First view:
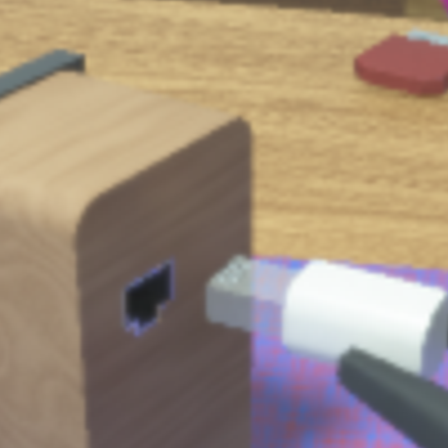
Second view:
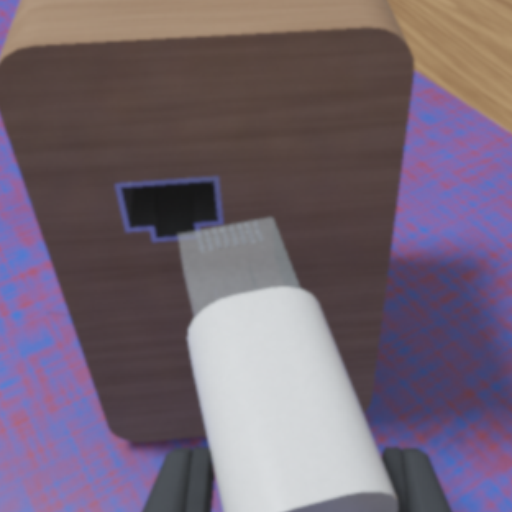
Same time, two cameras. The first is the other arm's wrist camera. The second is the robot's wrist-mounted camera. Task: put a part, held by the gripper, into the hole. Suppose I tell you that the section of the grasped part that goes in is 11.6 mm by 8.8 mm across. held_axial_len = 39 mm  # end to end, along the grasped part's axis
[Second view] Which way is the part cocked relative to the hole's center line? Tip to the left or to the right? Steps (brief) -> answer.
Tip at (227, 244)
30 mm back along its center line: (290, 452)
If it were straight, that would be at (242, 461)
The difference has a component of 48.9 px to the right
At about 10.59 px/mm, that's 48.9 / 10.59 = 4.6 mm
Its tail end leans asin(4.6 / 30) = 9° that way, so its tip points to the left
Answer: Left

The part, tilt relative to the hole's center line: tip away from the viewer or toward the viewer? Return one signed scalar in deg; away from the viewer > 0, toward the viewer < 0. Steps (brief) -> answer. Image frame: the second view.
If it were straight, the part would be seen about 43° from end-on
It's seen about 43° from end-on
Its tail end leans 43 - 43 = 0°
Answer: 0

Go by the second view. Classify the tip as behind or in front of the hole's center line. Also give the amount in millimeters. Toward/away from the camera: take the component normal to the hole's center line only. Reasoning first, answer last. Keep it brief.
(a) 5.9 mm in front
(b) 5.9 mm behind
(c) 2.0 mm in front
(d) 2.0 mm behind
The second view: tip at (227, 244), hole at (171, 204)
The first view: tip at (221, 287), hole at (148, 294)
Let g be the gap along the axis, d the offset away from the second view's camera, and s the offset to the right in the second view
s ≈ 7.1 mm
In the second view it looks 4.7 mm out along the axis: 0.64 g + 0.77 d - 0.04 s = 4.7
In the first view it looks -5.5 mm across the axis (down is positive): 0.85 d - 0.53 s = -5.5
Solving: g = 10.2 mm, d = -2.0 mm
Answer: c
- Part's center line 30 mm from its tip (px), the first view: (385, 327)
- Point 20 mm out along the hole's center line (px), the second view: (169, 316)
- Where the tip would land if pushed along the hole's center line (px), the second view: (223, 192)
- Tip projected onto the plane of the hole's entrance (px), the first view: (173, 270)
